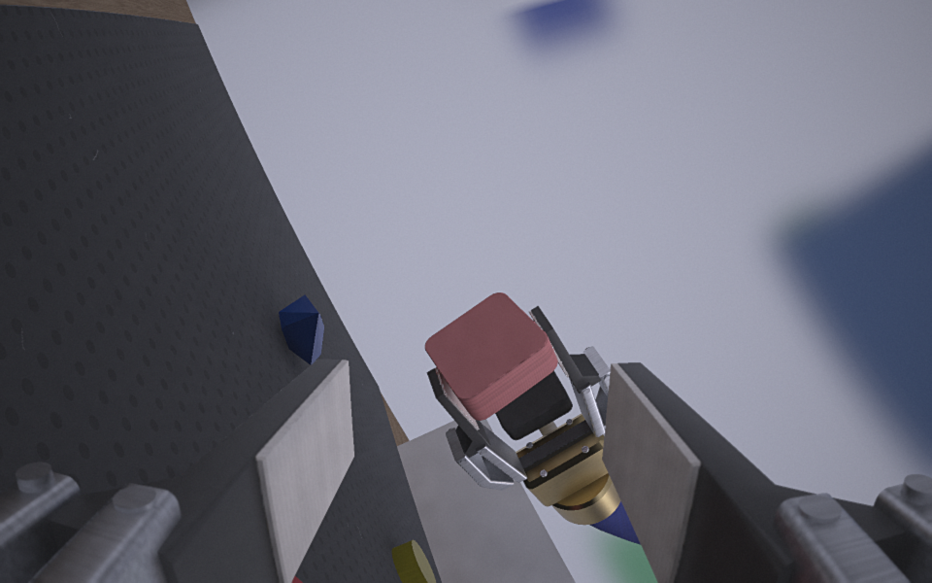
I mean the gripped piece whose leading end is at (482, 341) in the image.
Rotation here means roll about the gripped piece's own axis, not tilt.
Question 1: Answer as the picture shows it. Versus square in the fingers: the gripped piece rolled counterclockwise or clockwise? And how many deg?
counterclockwise, 10°
